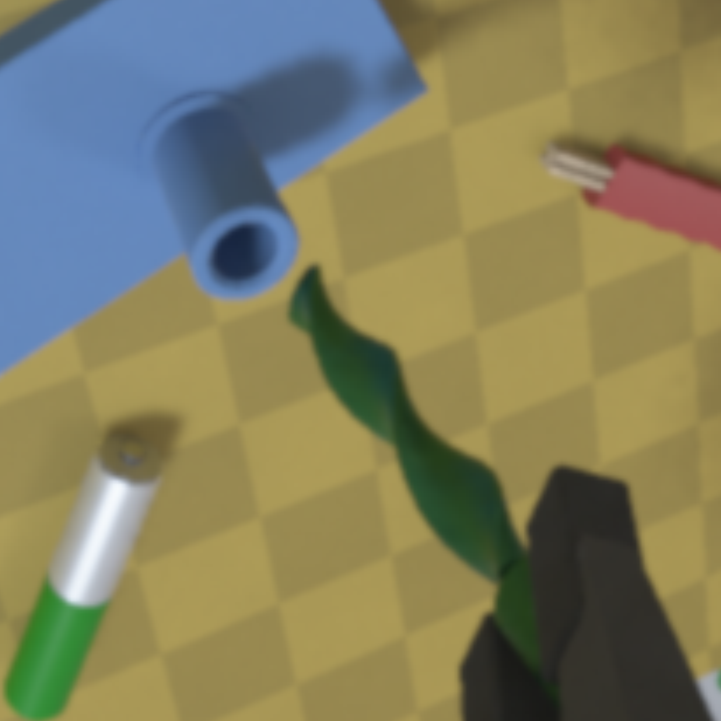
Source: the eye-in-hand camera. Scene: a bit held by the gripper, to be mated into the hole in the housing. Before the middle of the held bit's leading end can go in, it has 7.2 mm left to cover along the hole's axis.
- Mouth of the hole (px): [247, 255]
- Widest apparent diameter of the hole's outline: 72 px
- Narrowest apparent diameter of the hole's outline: 54 px
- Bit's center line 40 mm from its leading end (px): [481, 523]
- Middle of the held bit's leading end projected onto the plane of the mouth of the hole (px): [287, 257]

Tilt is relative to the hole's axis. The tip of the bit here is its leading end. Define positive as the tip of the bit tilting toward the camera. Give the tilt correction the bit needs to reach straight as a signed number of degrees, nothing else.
2.0

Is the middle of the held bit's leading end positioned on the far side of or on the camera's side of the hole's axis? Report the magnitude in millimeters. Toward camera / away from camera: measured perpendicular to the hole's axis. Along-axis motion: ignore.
Far side, 3.2 mm

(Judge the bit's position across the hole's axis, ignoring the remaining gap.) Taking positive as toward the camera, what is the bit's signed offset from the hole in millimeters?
-3.2 mm

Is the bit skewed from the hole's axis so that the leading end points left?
Yes

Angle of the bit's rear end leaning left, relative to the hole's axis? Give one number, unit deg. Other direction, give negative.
-7.8

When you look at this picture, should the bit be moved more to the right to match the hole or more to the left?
left
